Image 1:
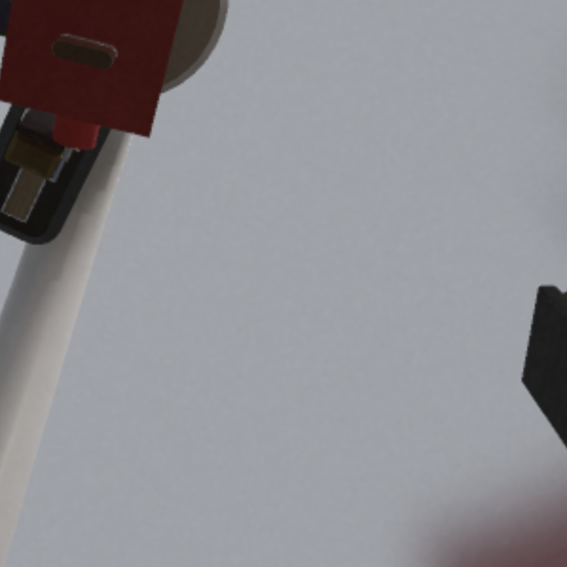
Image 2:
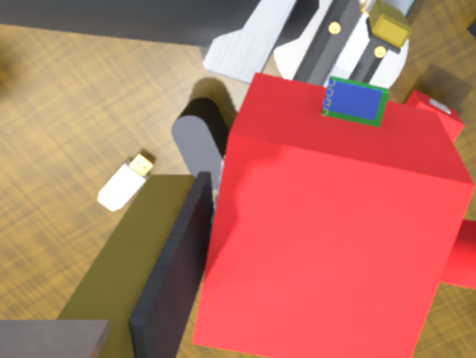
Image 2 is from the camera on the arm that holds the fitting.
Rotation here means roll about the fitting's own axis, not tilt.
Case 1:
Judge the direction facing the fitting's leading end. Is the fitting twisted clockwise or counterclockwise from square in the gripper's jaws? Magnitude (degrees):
counterclockwise, 13°
